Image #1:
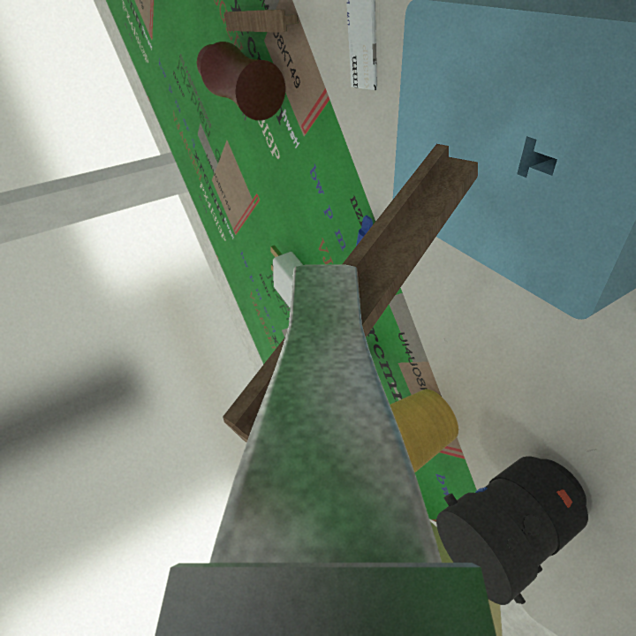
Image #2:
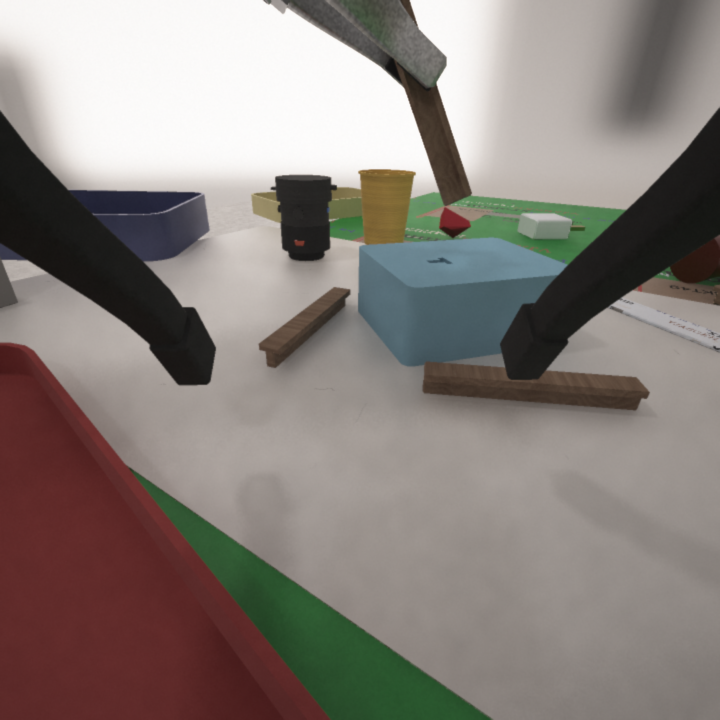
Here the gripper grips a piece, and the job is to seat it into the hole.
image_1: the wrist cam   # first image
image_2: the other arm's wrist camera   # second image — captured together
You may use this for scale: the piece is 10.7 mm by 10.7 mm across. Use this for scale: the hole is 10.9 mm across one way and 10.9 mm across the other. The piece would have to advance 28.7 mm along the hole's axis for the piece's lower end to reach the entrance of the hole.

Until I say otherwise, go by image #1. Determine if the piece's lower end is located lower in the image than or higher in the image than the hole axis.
higher

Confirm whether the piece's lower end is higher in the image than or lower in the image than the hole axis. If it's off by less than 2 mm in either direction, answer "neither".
higher

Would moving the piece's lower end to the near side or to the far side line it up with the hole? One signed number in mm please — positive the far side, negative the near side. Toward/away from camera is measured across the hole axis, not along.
+0.3

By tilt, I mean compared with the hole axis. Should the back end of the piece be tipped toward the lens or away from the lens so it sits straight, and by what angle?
Away from the lens, 7°
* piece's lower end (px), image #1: (458,164)
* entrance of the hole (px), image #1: (537,161)
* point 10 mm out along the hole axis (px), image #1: (513,170)
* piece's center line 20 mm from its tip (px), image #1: (419,216)
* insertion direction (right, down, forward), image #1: [0.84, -0.38, 0.39]
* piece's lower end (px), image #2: (456,201)
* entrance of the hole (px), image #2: (438,261)
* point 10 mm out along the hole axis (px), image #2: (440,240)
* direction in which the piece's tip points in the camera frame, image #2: [0.39, 0.88, 0.27]
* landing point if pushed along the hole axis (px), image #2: (449,263)
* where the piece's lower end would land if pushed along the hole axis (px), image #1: (533,139)

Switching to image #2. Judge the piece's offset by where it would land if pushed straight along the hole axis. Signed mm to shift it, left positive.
5.3 mm

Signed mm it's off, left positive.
-5.3 mm
